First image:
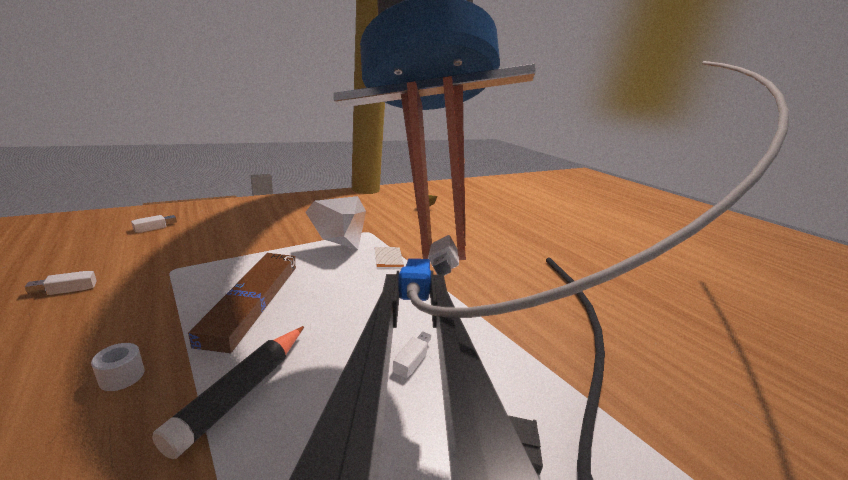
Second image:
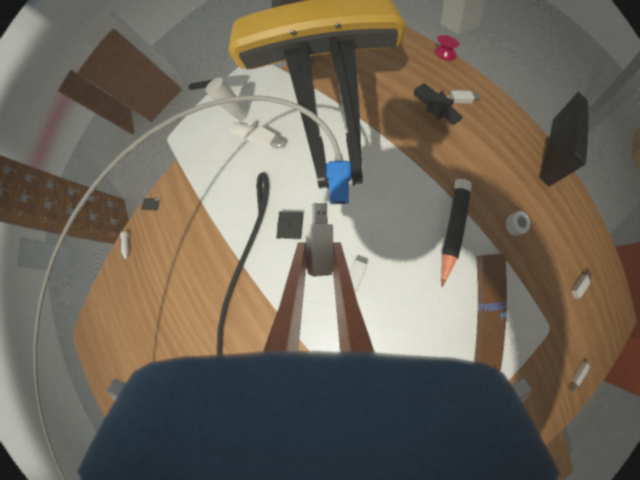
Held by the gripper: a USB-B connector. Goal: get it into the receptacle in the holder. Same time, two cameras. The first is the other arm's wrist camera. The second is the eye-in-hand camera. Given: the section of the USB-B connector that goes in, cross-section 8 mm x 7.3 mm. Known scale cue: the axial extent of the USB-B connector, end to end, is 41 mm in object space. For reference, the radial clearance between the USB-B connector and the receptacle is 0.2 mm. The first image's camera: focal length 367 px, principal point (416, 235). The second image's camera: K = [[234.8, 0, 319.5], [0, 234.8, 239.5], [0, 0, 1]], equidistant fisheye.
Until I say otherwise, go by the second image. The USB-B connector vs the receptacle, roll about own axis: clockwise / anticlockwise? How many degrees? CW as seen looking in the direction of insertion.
30 degrees clockwise
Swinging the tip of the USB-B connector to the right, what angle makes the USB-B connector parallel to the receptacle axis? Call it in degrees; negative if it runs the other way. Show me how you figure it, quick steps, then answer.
Tip at (318, 203)
30 mm back along its center line: (319, 255)
If it were straight, that would be at (318, 255)
The difference has a component of 0.7 px to the right
At about 1.73 px/mm, that's 0.7 / 1.73 = 0.4 mm
Its back end leans asin(0.4 / 30) = 1° that way, so its tip points to the left
Final answer: 1
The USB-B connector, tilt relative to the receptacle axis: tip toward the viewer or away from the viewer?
Toward
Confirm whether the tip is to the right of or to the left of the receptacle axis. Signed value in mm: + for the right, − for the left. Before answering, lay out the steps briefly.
Tip at (318, 203), receptacle at (339, 202)
Gap along the axis ≈ 0.3 mm
Pushed straight in, it lands at (318, 203)
Its miss has a component of 21.0 px to the left
Scale that way ≈ 1.73 px/mm
Offset = 21.0 / 1.73 = 12.1 mm
Final answer: -12.1
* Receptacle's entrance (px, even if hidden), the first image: (418, 268)
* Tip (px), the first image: (442, 268)
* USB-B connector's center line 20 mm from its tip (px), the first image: (443, 256)
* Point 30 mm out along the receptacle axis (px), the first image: (424, 248)
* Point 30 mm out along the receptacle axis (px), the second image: (339, 255)
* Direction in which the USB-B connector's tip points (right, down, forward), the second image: [-0.02, -1.00, -0.02]
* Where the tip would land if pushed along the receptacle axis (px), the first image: (442, 269)
